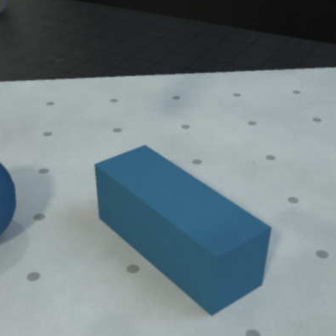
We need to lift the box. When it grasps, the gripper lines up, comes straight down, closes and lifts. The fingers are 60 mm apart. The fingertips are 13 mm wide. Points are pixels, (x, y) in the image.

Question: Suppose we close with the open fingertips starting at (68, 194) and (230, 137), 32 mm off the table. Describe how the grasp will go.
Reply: The fingers miss it, and close on air.
